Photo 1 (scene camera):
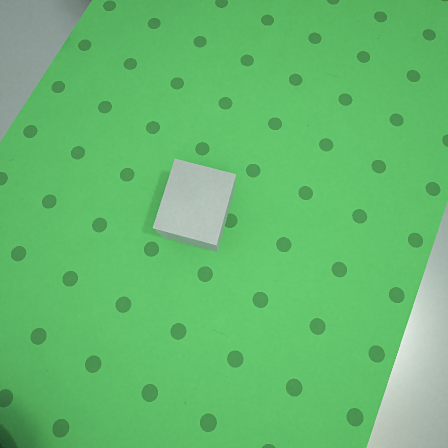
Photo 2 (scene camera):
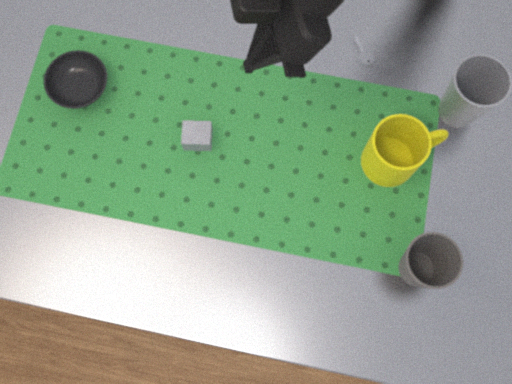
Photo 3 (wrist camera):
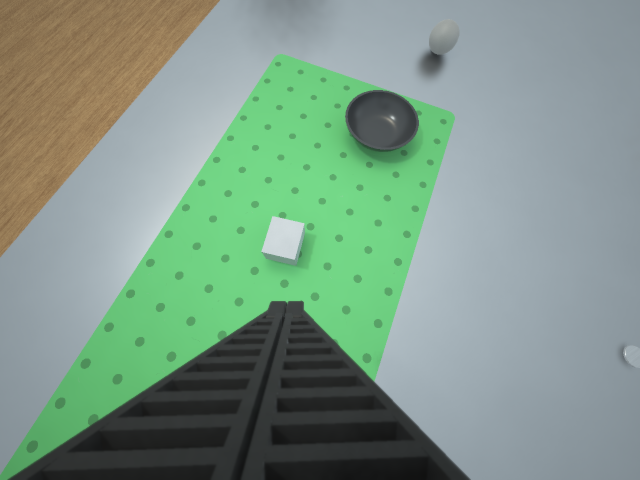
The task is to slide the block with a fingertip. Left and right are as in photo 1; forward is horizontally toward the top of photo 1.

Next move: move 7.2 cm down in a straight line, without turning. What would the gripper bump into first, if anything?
Nothing
